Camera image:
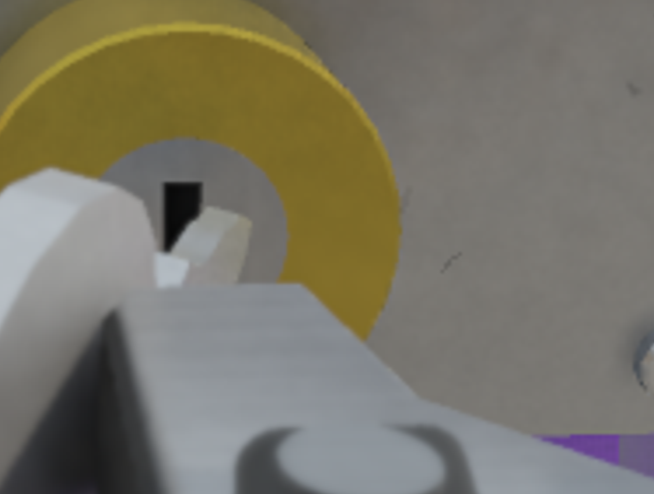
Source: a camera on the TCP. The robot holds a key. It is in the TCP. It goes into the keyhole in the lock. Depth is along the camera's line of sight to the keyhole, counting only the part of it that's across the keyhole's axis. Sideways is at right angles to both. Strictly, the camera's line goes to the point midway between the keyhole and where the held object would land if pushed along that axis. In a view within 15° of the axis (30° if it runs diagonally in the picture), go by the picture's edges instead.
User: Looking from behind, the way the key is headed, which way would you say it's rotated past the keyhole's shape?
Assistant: Clockwise.
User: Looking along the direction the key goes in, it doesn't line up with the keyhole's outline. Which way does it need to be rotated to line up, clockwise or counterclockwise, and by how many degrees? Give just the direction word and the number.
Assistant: counterclockwise 9
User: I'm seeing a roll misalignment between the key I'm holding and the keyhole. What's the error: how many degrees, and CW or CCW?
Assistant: 9° CW
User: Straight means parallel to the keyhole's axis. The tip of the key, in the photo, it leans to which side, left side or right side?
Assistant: right
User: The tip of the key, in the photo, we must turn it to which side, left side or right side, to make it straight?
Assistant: left
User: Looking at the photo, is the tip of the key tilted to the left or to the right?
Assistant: To the right.
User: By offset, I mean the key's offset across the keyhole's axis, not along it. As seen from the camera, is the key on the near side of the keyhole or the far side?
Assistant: near
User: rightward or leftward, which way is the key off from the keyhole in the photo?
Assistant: rightward
